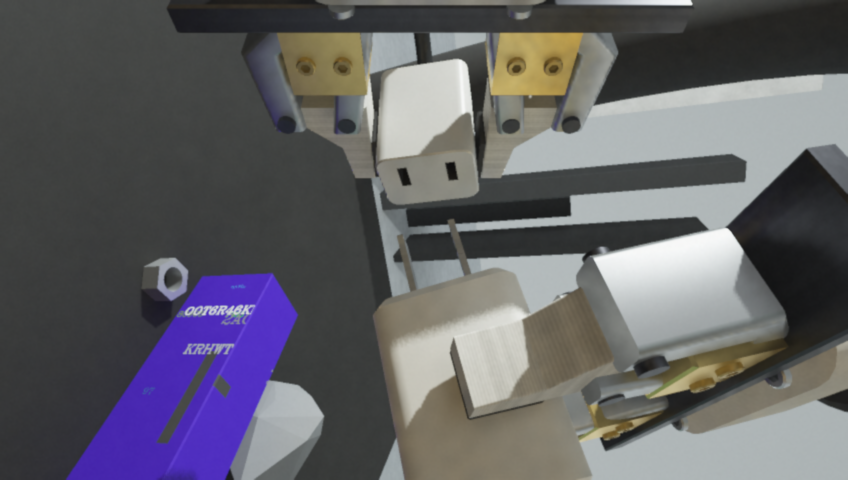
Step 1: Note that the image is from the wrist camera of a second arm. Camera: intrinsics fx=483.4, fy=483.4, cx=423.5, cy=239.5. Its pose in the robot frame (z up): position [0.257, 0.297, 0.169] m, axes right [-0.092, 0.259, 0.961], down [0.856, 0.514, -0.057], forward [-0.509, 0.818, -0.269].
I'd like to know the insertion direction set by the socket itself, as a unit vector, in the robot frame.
[-0.99, 0.00, -0.10]
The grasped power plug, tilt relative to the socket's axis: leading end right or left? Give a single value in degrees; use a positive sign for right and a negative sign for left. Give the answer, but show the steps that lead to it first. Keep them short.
Leading end at (426, 232)
50 mm back along its center line: (487, 446)
If it were straight, that would be at (429, 454)
The difference has a component of 58.8 px right
At about 5.27 px/mm, that's 58.8 / 5.27 = 11.2 mm
Its rear end leans asin(11.2 / 50) = 13° that way, so its leading end points left
So: -13
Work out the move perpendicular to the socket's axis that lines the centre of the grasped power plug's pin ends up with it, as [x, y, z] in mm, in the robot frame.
[0.0, 0.0, 0.4]
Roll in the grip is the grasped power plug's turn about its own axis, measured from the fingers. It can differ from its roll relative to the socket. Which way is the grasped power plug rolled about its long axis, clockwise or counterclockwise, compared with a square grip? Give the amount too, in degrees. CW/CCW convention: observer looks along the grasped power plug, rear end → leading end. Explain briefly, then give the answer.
Across its leading end, its midline runs from (399, 241) to (454, 224)
Square in the fingers, that would run from (398, 237) to (454, 228)
So it's rolled about 14° counterclockwise
So: counterclockwise, 14°
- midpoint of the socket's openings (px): (427, 174)
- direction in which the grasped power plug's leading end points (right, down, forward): [-0.23, -0.82, 0.52]
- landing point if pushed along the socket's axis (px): (426, 174)
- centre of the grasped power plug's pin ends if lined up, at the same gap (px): (428, 232)
